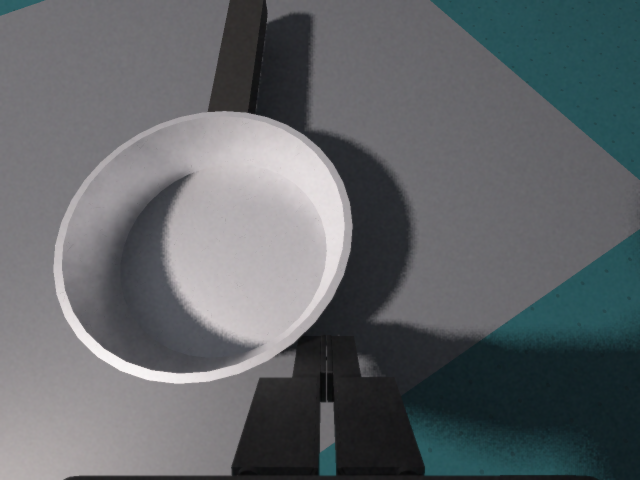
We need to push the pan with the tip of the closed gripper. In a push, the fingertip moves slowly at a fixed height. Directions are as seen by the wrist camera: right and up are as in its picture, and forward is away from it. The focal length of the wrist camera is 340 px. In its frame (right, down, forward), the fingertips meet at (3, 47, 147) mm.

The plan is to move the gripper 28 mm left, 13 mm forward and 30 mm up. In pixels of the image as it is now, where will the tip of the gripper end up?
(266, 275)

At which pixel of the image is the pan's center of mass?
(222, 226)

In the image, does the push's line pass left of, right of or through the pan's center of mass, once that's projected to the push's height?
Through it

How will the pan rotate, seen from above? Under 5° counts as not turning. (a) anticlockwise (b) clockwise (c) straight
c
